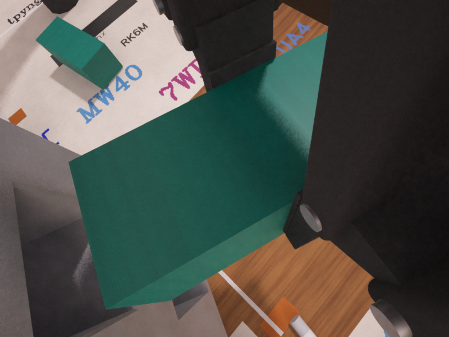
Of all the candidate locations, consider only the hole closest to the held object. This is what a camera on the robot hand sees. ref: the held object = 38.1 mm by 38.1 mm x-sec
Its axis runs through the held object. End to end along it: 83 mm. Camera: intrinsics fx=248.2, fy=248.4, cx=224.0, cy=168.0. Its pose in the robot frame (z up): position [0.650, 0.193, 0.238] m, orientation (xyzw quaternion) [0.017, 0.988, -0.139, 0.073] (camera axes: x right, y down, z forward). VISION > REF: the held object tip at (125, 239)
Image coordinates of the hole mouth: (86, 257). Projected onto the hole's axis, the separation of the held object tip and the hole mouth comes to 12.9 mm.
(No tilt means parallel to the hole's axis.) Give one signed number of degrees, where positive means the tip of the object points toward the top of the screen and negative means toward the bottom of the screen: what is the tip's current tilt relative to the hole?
-5
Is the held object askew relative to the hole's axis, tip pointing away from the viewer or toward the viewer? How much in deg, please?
Toward, 7 degrees
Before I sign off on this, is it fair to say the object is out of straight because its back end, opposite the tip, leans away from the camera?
Yes
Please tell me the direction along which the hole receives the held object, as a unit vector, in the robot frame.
[0.93, 0.38, 0.00]
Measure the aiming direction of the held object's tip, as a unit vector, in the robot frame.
[0.88, 0.47, 0.10]
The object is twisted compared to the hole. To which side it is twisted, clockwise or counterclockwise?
Clockwise
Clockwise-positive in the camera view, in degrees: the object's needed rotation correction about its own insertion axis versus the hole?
-8°
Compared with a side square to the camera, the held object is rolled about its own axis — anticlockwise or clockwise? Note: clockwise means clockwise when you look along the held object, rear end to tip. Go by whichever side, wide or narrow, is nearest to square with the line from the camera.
Clockwise
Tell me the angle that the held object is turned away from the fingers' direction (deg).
90 degrees
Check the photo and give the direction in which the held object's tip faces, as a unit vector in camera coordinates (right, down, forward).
[-0.87, 0.47, -0.10]
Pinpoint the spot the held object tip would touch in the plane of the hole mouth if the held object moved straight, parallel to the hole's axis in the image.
(86, 257)
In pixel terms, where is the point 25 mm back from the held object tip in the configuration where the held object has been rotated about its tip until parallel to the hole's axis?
(201, 205)
